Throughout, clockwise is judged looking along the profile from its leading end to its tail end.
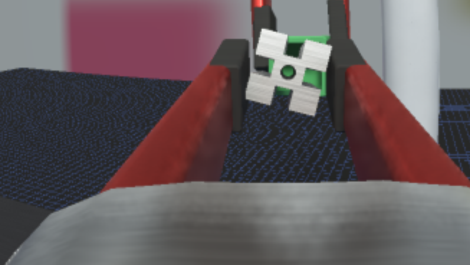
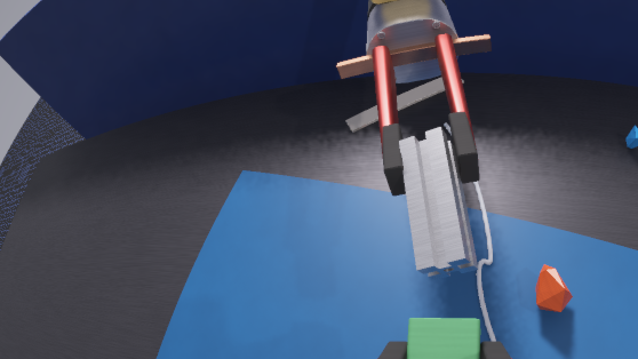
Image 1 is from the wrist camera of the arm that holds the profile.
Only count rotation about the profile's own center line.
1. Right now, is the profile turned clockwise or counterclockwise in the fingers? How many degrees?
Counterclockwise, 14.4°
